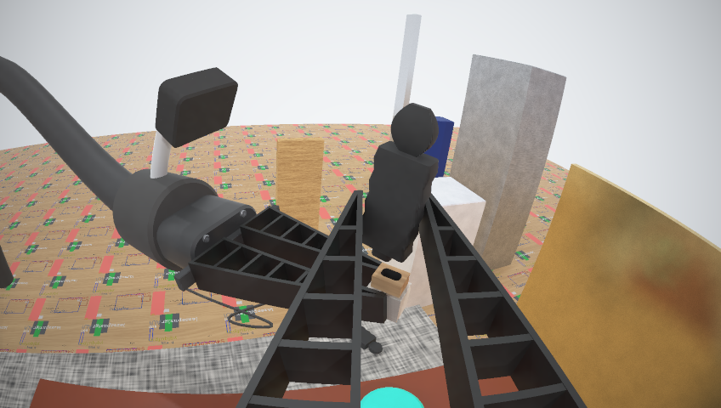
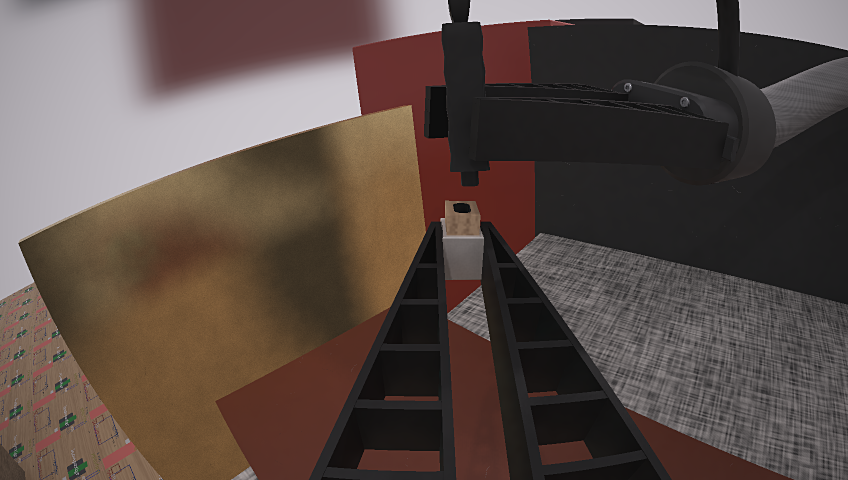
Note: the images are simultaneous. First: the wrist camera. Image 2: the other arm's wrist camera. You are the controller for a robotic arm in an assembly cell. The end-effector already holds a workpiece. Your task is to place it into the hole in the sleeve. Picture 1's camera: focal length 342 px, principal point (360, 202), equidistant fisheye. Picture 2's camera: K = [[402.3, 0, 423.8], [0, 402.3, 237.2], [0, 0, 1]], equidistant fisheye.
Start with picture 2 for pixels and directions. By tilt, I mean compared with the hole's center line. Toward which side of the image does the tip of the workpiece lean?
Right

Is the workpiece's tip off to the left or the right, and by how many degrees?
The right, 4°

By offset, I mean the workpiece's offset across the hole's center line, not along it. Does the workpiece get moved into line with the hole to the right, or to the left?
left

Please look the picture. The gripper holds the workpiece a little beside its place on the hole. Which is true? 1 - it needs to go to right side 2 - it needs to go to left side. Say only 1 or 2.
2

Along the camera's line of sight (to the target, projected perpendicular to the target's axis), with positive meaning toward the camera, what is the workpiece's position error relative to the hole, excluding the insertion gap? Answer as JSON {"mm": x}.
{"mm": 5}

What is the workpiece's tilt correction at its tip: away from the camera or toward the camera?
The tip needs 4° away from the camera.
